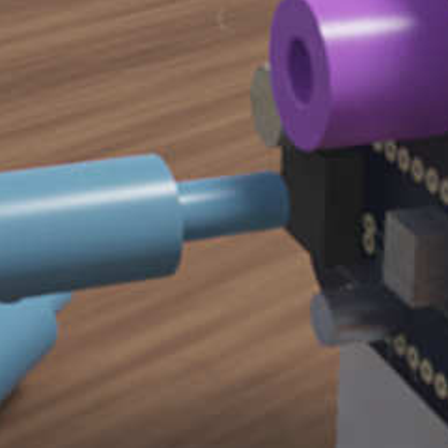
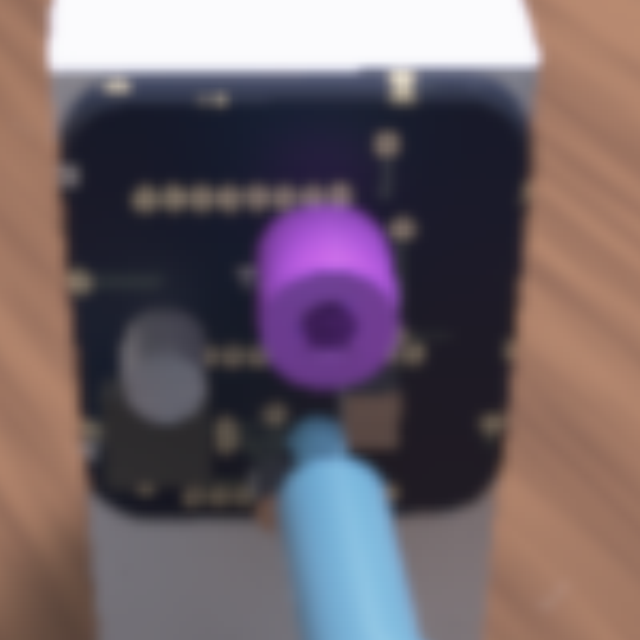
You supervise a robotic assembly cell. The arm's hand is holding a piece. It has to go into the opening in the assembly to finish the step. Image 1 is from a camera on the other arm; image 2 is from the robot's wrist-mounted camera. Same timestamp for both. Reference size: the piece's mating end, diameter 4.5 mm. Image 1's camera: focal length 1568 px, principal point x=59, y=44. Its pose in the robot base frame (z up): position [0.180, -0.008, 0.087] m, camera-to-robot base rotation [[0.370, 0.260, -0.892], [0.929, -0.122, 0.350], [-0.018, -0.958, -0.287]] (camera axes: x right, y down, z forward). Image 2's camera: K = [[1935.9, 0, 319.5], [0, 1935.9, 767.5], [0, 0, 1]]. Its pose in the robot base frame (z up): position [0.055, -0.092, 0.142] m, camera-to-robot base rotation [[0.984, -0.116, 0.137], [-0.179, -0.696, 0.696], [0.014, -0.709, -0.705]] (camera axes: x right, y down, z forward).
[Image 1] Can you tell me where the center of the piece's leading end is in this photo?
x=277, y=199

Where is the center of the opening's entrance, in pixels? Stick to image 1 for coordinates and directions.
x=298, y=71

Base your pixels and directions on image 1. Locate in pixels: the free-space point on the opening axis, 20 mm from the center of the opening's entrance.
x=38, y=97

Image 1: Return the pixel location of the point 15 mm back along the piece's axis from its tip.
x=93, y=224

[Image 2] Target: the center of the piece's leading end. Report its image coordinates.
x=316, y=438

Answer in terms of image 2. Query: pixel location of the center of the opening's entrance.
x=329, y=329

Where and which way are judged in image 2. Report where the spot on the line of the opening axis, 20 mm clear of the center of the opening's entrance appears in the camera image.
x=344, y=468

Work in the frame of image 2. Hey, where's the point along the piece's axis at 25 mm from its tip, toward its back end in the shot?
x=354, y=618

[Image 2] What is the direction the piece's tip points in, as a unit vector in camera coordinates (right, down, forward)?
[-0.12, -0.69, 0.71]

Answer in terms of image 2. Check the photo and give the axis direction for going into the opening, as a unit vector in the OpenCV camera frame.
[-0.05, -0.70, 0.71]

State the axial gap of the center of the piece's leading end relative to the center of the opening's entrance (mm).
1.1 mm

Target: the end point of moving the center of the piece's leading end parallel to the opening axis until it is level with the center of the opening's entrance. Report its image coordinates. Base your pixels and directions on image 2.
x=316, y=431

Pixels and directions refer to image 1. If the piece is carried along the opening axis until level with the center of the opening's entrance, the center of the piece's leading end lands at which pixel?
x=289, y=197

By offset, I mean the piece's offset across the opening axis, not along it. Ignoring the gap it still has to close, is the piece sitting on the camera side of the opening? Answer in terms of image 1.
No

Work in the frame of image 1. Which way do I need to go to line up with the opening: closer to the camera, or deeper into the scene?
Closer to the camera.

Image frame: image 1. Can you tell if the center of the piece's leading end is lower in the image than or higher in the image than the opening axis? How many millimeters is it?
lower, 9.4 mm

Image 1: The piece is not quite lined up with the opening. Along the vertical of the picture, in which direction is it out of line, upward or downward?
Downward

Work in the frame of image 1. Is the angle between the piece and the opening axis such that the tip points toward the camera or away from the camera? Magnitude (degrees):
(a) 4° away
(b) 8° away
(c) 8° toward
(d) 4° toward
a

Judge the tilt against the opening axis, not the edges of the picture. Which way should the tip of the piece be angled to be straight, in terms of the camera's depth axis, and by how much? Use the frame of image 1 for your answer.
Toward the camera, 4°
